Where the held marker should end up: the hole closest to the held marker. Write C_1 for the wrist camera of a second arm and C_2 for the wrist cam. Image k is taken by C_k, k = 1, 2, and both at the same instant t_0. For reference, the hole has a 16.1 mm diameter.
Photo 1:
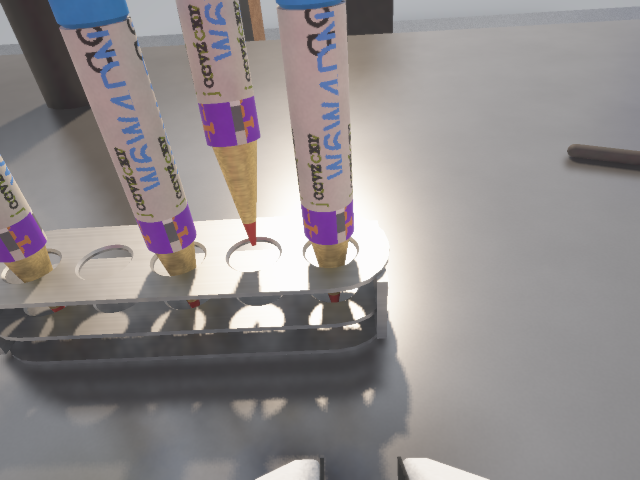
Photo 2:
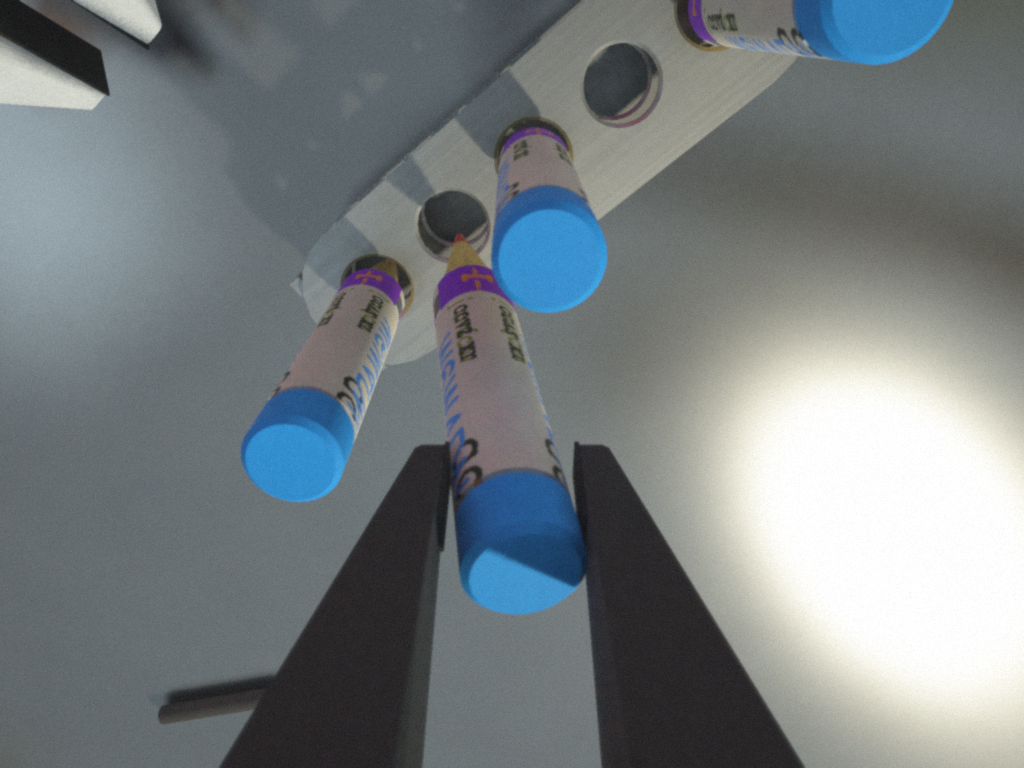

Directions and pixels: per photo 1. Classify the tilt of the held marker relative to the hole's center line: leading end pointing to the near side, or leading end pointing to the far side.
Near side
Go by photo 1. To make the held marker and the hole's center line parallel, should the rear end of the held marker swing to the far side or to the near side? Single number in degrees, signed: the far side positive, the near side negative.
-10
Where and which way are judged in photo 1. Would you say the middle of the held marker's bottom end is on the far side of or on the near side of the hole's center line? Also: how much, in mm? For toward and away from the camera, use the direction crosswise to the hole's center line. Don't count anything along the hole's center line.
Far side, 2.4 mm
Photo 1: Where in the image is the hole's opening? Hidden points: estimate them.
[253, 253]
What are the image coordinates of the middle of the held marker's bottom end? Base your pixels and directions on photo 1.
[253, 244]
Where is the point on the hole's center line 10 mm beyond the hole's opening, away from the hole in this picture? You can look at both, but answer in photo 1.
[248, 227]
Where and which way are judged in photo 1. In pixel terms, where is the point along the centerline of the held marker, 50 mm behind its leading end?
[221, 75]
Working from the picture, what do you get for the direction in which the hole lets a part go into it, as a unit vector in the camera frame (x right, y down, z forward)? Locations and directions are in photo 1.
[0.08, 0.80, 0.60]
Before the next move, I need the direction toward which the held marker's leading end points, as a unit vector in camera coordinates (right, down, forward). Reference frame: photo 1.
[0.10, 0.89, 0.44]
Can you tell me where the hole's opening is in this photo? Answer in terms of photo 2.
[452, 226]
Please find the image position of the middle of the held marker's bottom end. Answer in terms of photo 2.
[459, 236]
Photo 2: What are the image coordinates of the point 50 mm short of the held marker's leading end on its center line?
[480, 344]
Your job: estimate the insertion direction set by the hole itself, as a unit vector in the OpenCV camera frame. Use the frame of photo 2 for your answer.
[0.00, -0.44, 0.90]
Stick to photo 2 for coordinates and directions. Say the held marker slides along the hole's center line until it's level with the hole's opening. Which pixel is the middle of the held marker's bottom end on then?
[459, 234]
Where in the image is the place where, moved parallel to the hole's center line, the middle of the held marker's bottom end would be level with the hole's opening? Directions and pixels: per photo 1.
[254, 248]
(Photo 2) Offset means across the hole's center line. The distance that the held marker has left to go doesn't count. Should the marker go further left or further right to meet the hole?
left
